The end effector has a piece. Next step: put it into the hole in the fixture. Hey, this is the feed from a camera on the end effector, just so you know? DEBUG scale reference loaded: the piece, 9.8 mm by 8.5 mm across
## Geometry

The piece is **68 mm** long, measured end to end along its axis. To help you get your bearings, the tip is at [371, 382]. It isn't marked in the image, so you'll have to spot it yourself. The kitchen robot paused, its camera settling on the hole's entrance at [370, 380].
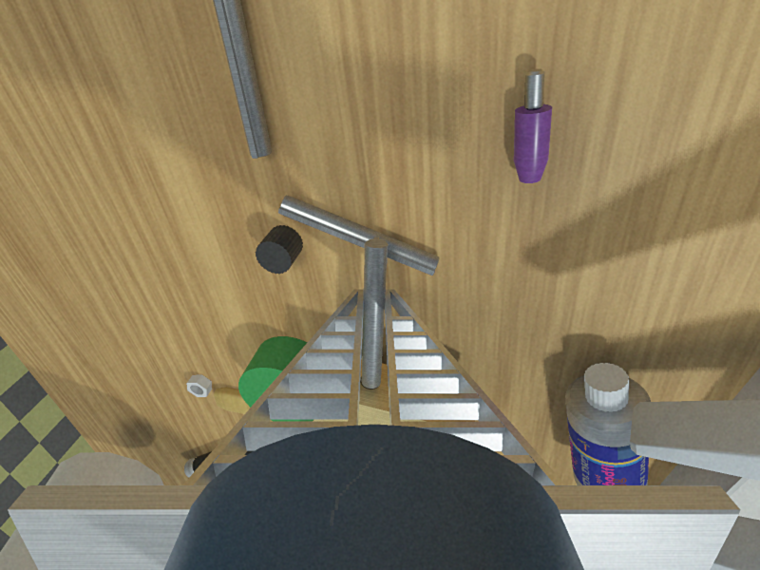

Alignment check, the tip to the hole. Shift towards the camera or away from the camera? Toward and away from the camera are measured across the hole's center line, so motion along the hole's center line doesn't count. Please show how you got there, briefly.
Tip at [371, 382], hole at [370, 380]
Gap along the axis ≈ 2.3 mm
Pushed straight in, it lands at [370, 385]
Its miss has a component of 4.4 px towards the camera
Scale that way ≈ 1.76 px/mm
Offset = 4.4 / 1.76 = 2.5 mm
=> away

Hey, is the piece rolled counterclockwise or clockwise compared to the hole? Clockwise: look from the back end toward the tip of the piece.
counterclockwise

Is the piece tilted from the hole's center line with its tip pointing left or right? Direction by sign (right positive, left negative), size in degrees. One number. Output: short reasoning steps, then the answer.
Tip at [371, 382]
50 mm back along its center line: [374, 284]
If it were straight, that would be at [384, 294]
The difference has a component of 11.6 px left
At about 2.66 px/mm, that's 11.6 / 2.66 = 4.4 mm
Its back end leans asin(4.4 / 50) = 5° that way, so its tip points right
=> 5

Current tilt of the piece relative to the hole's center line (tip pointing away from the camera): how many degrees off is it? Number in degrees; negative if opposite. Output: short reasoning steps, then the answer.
Tip at [371, 382]
50 mm back along its center line: [374, 284]
If it were straight, that would be at [384, 294]
The difference has a component of 9.4 px away from the camera
At about 1.64 px/mm, that's 9.4 / 1.64 = 5.7 mm
Its back end leans asin(5.7 / 50) = 7° that way, so its tip points towards the camera
=> -7
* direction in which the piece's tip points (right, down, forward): [-0.03, 0.85, 0.52]
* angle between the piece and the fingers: 84°
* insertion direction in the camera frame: [-0.11, 0.78, 0.62]
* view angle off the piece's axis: 47°
